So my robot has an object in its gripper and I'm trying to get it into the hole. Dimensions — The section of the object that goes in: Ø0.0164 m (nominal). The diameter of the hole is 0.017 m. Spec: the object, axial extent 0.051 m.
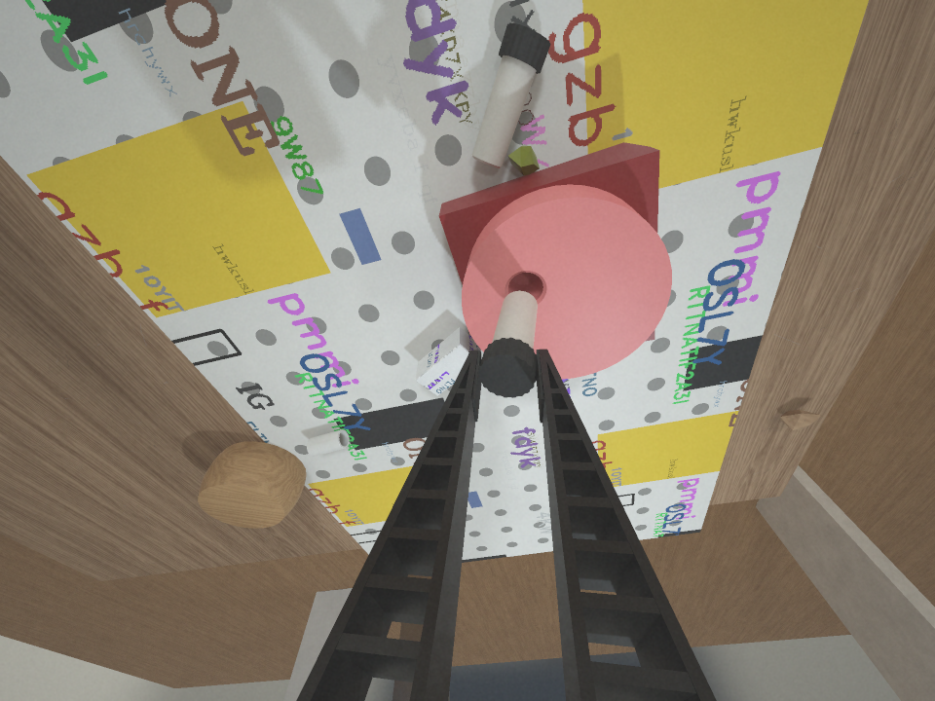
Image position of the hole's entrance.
(525, 290)

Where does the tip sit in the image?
(520, 305)

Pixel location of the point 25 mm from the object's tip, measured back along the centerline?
(514, 335)

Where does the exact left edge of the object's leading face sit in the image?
(504, 305)

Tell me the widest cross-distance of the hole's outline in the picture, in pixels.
36

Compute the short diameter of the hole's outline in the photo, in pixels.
31

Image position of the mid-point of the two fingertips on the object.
(508, 361)

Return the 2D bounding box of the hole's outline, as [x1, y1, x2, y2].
[508, 273, 543, 305]

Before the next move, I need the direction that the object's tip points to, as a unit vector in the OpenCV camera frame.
[0.21, -0.60, 0.77]

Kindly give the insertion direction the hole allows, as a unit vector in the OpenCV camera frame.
[0.11, -0.60, 0.79]

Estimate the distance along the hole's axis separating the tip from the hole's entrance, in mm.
8.1

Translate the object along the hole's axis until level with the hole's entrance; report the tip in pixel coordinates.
(519, 297)

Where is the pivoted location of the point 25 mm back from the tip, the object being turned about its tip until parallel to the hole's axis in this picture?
(521, 335)

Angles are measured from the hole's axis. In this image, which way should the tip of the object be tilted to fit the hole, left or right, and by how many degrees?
Left, 6 degrees

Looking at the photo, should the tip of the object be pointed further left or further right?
It should be pointed further left.

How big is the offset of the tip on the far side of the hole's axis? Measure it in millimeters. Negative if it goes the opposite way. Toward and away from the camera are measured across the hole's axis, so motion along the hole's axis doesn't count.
3.7

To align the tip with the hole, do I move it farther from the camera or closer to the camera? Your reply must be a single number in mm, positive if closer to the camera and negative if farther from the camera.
3.7
